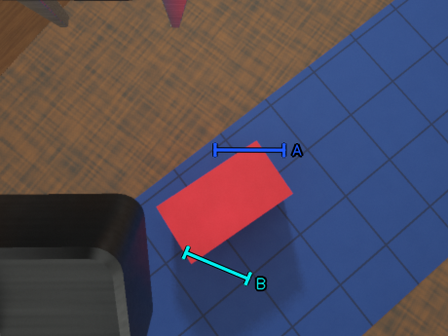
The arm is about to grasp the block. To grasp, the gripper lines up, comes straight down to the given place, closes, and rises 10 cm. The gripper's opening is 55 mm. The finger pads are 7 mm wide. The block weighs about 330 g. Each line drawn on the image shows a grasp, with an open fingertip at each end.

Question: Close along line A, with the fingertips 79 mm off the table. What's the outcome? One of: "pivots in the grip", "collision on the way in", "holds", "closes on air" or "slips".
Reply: closes on air
